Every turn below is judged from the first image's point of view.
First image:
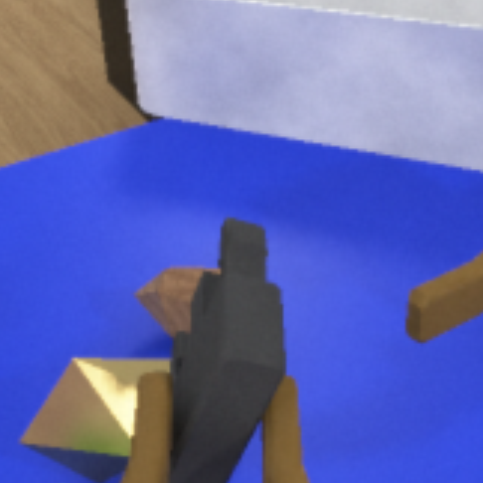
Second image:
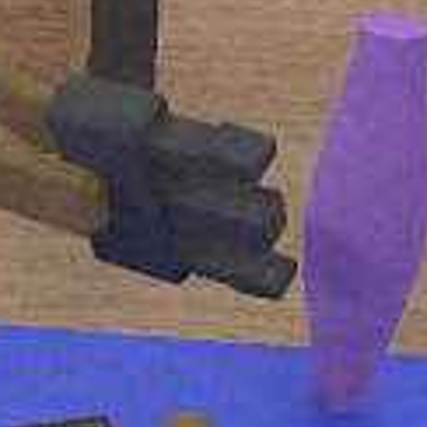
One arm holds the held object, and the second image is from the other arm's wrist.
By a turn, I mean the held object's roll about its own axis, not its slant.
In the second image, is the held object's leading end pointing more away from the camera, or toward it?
Toward
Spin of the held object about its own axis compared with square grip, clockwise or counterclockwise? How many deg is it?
Clockwise, 18°
